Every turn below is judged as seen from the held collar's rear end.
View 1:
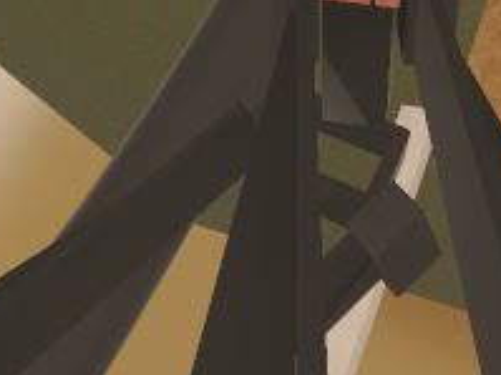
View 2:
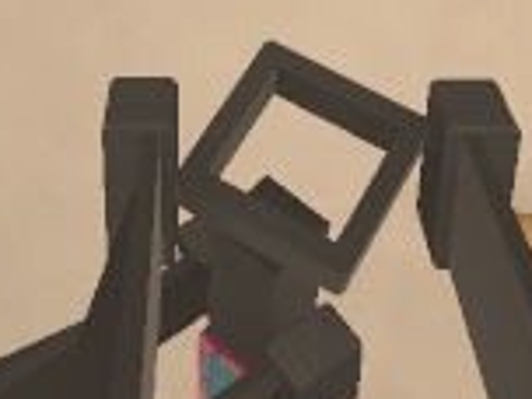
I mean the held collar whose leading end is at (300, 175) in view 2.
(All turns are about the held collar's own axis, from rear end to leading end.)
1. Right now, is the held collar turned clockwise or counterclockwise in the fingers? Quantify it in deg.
clockwise, 31.0 degrees
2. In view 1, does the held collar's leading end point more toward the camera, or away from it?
toward
